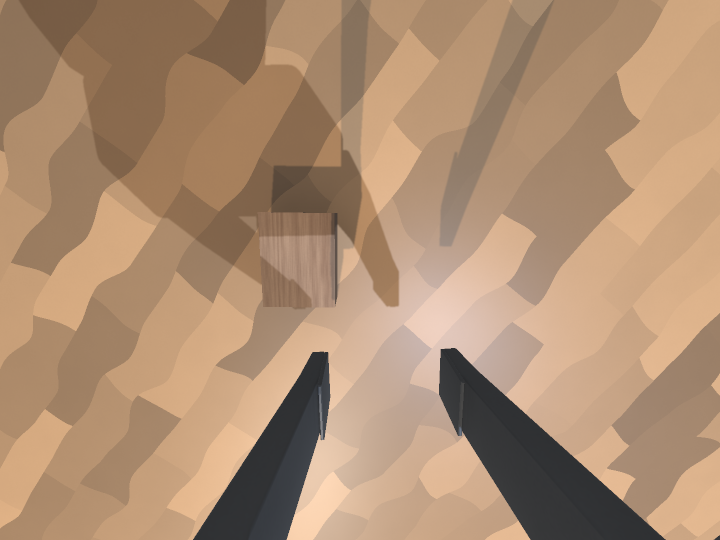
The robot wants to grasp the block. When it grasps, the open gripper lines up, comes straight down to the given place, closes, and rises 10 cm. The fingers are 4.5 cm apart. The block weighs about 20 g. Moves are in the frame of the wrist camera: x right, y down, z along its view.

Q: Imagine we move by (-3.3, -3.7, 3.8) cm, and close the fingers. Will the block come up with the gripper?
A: No.

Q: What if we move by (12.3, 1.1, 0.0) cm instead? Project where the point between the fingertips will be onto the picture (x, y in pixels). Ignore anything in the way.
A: (686, 398)

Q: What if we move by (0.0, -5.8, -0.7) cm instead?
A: (386, 228)

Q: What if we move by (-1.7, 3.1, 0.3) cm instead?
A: (344, 444)

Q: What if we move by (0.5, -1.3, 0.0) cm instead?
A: (396, 341)

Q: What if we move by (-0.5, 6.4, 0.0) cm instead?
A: (373, 530)

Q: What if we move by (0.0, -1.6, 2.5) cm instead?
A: (379, 323)
